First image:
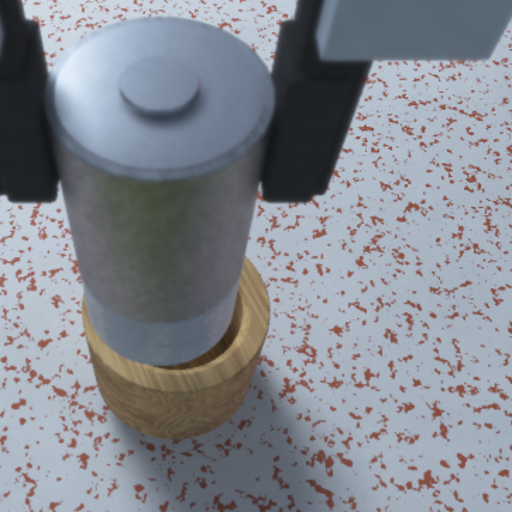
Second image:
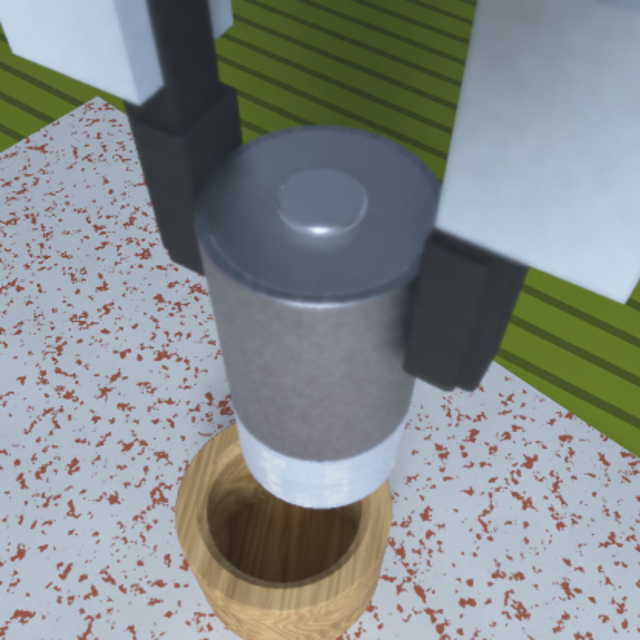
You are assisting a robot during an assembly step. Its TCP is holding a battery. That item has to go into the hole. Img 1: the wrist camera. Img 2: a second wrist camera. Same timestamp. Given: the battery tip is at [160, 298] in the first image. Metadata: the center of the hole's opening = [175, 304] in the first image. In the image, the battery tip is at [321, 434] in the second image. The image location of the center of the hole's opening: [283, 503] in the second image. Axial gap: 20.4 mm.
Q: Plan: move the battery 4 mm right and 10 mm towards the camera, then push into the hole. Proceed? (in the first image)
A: Not yet. That move goes the wrong way. Shift the battery 4 mm right and 10 mm away from the camera. Then guide it straight in.
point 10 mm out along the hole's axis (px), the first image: [176, 284]
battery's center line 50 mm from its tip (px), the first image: [159, 143]
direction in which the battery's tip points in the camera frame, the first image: [0.00, 0.51, 0.86]
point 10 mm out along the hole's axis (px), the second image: [281, 484]
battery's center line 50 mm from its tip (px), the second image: [321, 264]
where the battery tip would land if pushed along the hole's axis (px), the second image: [321, 477]
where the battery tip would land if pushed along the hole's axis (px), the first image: [160, 338]
